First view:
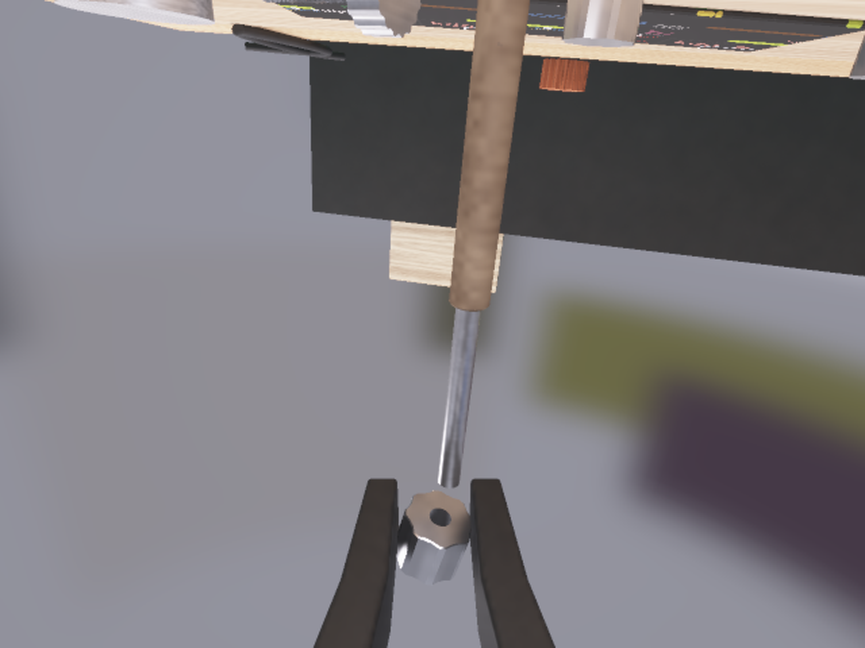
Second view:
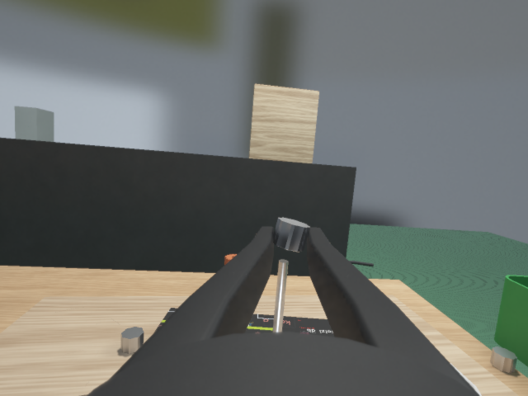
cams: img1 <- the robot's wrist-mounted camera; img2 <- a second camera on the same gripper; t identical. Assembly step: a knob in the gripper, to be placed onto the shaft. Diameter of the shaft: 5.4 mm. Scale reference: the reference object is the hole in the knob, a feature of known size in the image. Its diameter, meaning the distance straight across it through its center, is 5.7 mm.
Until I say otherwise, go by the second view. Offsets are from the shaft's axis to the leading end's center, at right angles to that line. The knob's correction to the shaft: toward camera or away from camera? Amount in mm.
Away from camera, 2 mm.
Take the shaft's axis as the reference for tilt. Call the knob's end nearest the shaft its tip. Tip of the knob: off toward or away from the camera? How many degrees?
Toward, 3°
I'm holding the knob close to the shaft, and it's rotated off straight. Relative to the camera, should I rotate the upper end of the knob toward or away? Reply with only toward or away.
toward
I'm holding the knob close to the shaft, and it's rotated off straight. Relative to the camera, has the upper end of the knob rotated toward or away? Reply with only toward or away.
away
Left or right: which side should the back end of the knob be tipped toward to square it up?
Left
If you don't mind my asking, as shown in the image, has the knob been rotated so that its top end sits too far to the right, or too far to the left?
Its top end sits 10° too far to the right.
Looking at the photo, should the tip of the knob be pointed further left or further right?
It should be pointed further right.
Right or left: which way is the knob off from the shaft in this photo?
It's off to the right.
